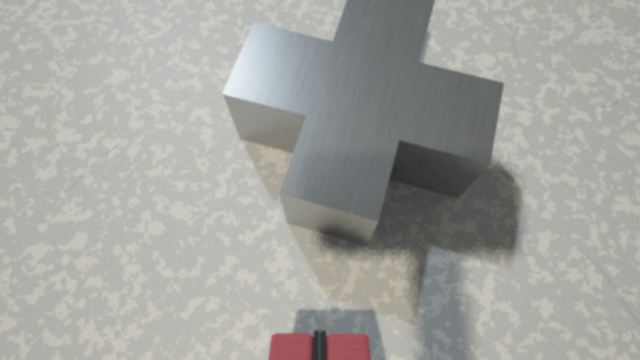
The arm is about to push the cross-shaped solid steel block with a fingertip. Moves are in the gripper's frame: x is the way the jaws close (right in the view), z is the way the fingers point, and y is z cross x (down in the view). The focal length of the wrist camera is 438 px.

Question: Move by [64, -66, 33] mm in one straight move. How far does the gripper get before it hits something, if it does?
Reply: All the way
